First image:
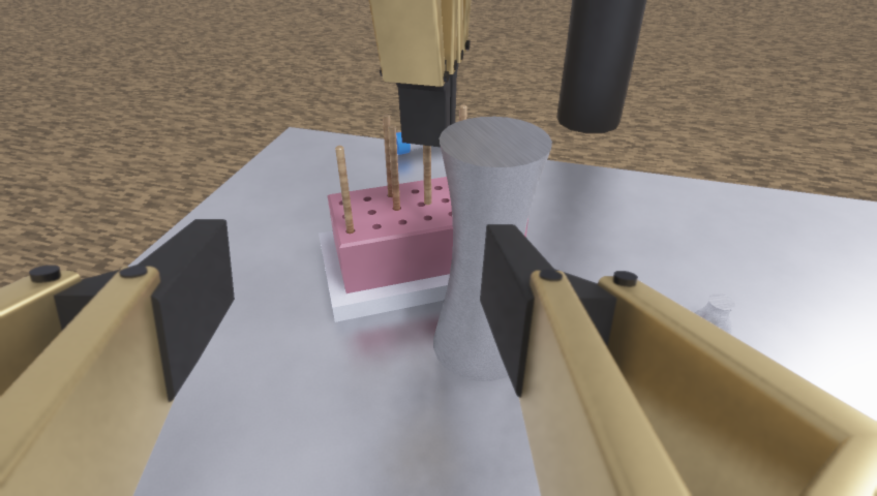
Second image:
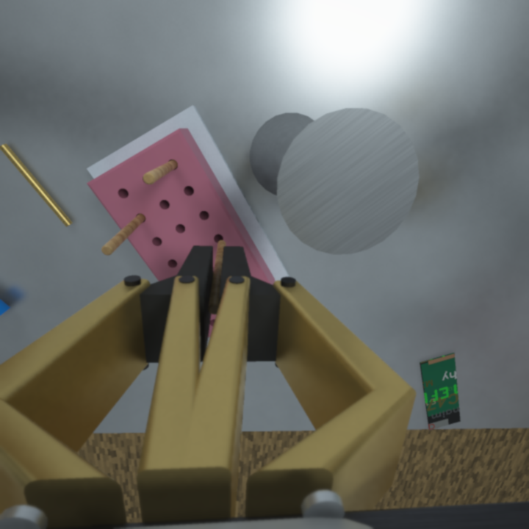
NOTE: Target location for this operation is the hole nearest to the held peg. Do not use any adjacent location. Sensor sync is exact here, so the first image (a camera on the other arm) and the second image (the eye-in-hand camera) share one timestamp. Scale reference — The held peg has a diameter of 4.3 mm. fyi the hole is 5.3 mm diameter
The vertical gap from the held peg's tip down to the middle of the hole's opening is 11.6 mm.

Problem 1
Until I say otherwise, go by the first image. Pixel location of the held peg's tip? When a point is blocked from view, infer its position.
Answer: (427, 203)
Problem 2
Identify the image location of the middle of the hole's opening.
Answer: (427, 218)
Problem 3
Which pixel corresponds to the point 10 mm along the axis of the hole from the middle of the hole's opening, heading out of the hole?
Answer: (427, 203)
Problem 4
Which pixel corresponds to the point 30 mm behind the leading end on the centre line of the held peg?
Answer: (427, 155)
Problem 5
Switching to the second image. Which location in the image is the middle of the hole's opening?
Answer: (218, 238)
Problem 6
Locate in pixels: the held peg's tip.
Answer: (221, 243)
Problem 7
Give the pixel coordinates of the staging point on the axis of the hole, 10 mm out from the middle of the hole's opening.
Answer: (217, 244)
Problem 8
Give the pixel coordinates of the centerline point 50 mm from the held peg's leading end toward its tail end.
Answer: (217, 284)
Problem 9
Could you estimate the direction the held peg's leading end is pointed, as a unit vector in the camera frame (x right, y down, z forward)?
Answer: [-0.08, -0.37, 0.93]
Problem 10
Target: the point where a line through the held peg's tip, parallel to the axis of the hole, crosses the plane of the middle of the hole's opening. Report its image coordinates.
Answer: (222, 237)
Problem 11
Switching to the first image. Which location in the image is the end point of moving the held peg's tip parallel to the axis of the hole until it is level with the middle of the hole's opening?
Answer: (428, 220)
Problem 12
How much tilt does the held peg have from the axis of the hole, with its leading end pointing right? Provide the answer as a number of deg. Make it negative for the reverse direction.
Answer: 0
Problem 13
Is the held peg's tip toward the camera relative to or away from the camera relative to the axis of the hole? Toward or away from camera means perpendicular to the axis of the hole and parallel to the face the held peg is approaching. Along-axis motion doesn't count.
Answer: toward
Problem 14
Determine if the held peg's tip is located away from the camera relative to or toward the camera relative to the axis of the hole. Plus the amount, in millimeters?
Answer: toward, 2 mm
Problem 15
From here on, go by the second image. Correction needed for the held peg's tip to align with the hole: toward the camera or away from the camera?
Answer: away
